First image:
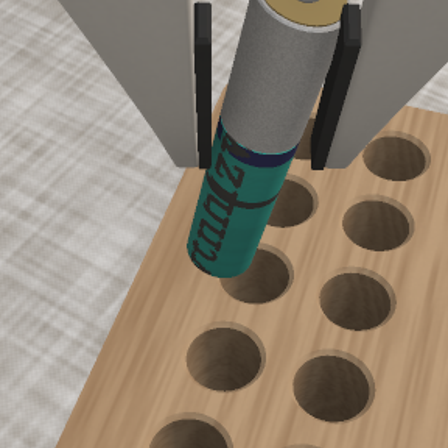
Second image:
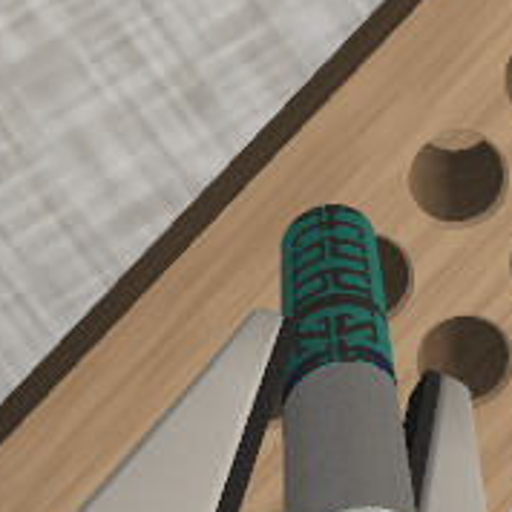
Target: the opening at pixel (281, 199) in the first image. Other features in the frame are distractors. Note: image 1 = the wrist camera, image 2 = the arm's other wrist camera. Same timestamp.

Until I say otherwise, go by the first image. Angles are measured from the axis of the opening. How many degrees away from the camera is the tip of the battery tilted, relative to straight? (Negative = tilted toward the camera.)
3°
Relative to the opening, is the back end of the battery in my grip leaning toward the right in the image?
Yes
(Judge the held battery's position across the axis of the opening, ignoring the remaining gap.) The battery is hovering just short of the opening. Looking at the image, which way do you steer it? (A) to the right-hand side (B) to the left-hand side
A
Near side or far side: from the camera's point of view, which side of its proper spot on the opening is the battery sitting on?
Near side
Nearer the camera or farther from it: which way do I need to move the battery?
Farther from it.
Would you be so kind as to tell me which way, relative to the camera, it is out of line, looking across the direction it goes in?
Toward the camera
